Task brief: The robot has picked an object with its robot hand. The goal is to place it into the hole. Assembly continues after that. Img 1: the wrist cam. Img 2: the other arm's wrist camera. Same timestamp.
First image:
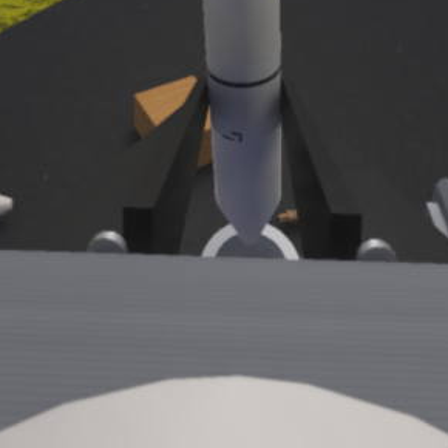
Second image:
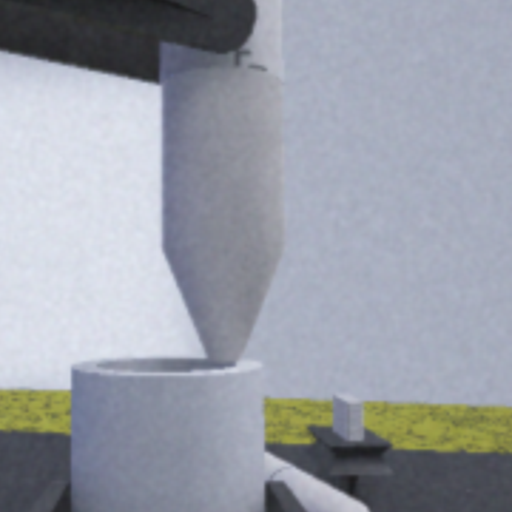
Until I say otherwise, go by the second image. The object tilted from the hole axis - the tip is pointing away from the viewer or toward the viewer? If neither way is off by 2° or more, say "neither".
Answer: toward

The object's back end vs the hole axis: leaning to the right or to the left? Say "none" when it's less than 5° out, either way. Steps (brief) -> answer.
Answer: Tip at (224, 361)
50 mm back along its center line: (221, 112)
If it were straight, that would be at (221, 109)
The difference has a component of 1.1 px to the right
At about 4.99 px/mm, that's 1.1 / 4.99 = 0.2 mm
Its back end leans asin(0.2 / 50) = 0° that way
Final answer: none

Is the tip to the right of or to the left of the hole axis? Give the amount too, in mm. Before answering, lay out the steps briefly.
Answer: Tip at (224, 361), hole at (166, 364)
Gap along the axis ≈ 0.3 mm
Pushed straight in, it lands at (224, 363)
Its miss has a component of 57.5 px to the right
Scale that way ≈ 5.15 px/mm
Offset = 57.5 / 5.15 = 11.2 mm
Final answer: 11.2 mm right

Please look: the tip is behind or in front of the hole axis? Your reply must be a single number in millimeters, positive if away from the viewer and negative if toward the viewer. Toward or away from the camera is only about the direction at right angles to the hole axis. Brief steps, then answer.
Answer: The second image: tip at (224, 361), hole at (166, 364)
The first image: tip at (249, 237), hole at (250, 268)
Let g be the gap along the axis, d the offset away from the second image's camera, and s the offset to the right in the second image
s ≈ 11.2 mm
In the second image it looks 0.4 mm out along the axis: 0.99 g + 0.1 d = 0.4
In the first image it looks -0.6 mm across the axis (right is positive): -1.0 d + 0.09 s = -0.6
Solving: g = 0.2 mm, d = 1.6 mm
Final answer: 1.6
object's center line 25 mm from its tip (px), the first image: (247, 185)
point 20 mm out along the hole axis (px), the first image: (251, 225)
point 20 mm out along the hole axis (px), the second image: (166, 261)
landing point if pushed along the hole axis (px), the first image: (249, 237)

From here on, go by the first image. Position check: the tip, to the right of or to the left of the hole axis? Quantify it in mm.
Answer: 0.6 mm left

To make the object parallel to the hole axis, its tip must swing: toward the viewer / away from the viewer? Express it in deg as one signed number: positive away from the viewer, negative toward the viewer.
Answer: 1
